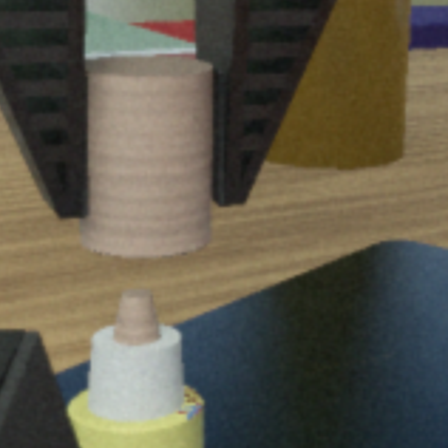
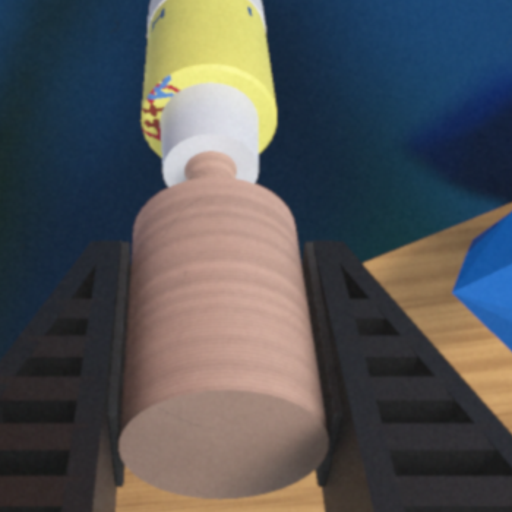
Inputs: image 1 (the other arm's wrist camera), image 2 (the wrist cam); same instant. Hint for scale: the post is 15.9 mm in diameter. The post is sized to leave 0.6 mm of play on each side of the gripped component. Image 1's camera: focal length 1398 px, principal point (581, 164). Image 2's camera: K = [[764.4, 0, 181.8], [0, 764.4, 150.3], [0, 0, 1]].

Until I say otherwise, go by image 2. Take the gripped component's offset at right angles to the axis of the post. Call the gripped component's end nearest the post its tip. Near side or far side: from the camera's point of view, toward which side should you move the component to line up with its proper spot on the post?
Far side
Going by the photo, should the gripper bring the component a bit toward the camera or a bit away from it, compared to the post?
A bit away from the camera, 5.6 mm.
